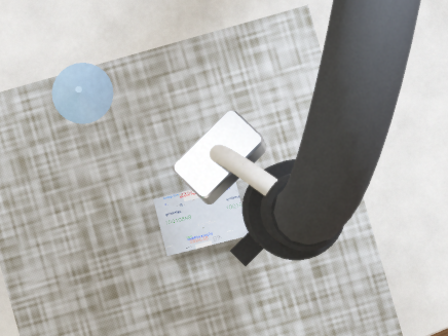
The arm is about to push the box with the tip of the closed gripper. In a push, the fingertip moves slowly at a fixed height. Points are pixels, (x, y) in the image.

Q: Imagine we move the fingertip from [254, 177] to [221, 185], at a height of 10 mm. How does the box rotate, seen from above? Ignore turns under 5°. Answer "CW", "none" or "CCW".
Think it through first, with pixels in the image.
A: In the image, it goes mostly left.
The center of mass is at [202, 217].
The push's line passes above the center of mass.
Pushing left, above the center of mass, turns it counterclockwise.
Answer: CCW
